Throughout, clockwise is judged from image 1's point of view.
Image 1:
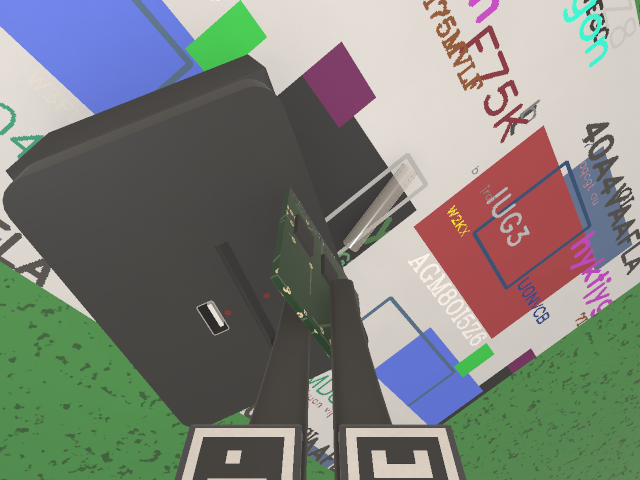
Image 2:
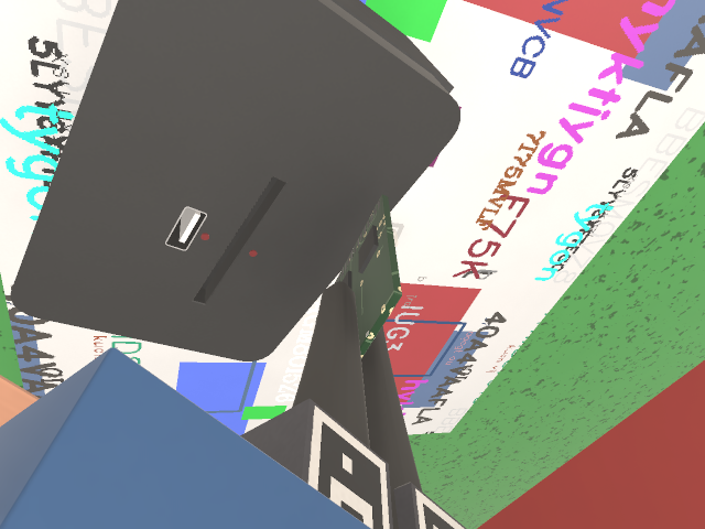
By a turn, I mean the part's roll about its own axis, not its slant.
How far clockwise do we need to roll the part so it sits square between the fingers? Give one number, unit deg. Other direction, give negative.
28

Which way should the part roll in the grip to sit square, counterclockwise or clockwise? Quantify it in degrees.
Clockwise, 28 degrees

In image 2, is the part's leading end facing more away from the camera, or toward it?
Away
